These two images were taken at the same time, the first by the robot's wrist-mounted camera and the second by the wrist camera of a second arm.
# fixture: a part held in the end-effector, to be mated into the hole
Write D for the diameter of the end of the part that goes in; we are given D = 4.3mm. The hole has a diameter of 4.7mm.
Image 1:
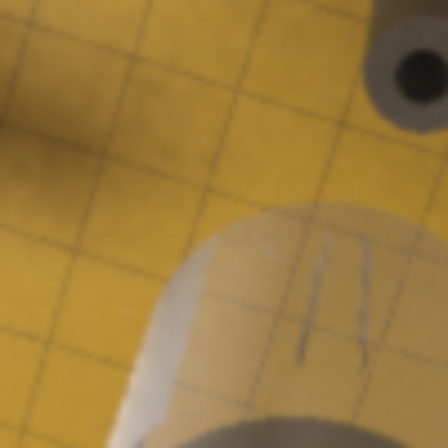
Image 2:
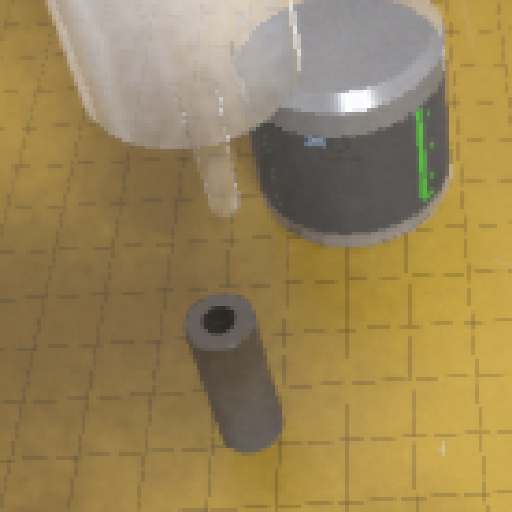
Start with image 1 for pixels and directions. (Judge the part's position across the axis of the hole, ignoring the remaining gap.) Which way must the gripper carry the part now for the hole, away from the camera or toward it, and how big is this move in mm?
Toward the camera, 5.0 mm.
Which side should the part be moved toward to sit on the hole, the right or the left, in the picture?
right
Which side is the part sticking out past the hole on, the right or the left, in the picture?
left
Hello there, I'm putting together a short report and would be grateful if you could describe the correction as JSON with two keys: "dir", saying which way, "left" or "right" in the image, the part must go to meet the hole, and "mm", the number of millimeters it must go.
{"dir": "right", "mm": 4.7}
